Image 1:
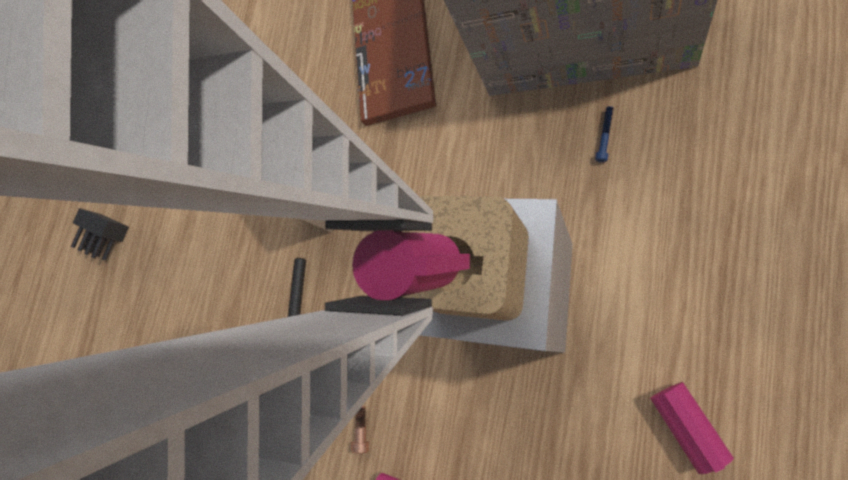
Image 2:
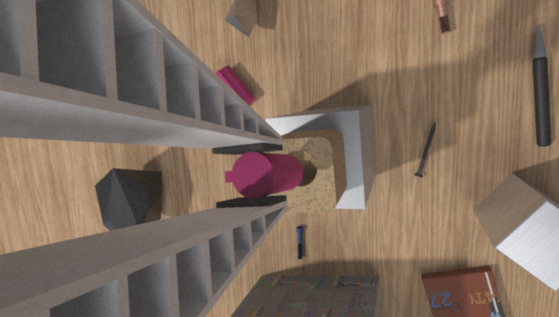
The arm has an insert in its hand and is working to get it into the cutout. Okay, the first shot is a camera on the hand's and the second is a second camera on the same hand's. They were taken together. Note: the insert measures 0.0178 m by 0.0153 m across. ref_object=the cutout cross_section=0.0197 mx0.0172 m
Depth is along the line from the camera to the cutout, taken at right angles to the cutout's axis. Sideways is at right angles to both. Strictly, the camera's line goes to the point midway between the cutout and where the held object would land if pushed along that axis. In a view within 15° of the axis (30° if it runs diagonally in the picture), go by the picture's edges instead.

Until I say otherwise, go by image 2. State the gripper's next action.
Swing the insert's rear end 12° toward the bottom of the picture, pivoting on its leading end. Turn it 2° clockwise, as seen from its rear end. Shift the insert 1.3 mm right and 1.7 mm toward the bottom of the picture. Then push it straight in.
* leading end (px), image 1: (434, 260)
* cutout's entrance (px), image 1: (447, 263)
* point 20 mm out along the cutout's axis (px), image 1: (425, 250)
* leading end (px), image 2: (285, 172)
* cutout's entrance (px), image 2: (299, 168)
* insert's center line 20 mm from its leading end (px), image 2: (267, 173)
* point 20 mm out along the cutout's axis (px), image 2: (284, 179)
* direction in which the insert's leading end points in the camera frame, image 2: [0.36, 0.01, 0.93]
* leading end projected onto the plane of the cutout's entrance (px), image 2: (296, 164)
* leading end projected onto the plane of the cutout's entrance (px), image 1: (450, 269)

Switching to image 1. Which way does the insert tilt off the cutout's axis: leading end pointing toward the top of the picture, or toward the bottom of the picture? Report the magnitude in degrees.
11° up

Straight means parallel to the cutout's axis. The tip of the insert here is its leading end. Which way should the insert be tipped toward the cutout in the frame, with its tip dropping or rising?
dropping
